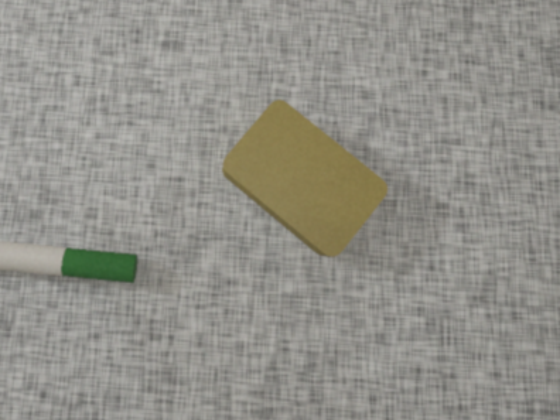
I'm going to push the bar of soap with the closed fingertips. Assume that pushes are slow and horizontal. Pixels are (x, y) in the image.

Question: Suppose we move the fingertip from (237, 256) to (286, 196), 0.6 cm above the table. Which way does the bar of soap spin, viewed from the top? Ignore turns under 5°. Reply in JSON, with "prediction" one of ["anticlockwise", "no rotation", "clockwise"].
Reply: {"prediction": "no rotation"}
